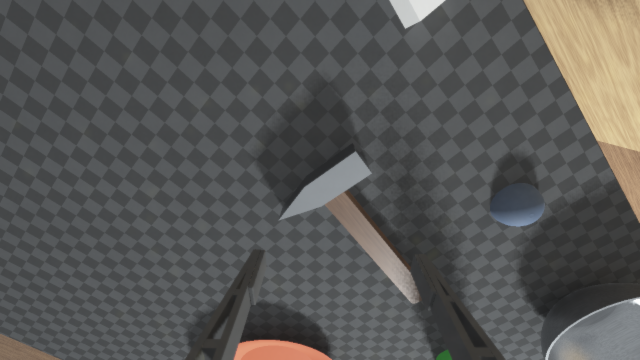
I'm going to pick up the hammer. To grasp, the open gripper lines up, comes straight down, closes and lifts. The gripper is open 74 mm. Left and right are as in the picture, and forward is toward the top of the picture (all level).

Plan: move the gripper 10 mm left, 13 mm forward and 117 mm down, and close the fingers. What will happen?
A finger hits the hammer on the way in.

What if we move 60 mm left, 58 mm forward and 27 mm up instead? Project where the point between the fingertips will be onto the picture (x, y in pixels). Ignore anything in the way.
(154, 177)

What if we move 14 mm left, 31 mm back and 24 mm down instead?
(314, 269)

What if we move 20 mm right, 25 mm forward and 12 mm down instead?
(378, 205)

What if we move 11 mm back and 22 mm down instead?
(336, 248)

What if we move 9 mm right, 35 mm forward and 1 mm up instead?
(361, 201)

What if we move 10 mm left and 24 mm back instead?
(318, 293)

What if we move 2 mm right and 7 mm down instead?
(341, 250)
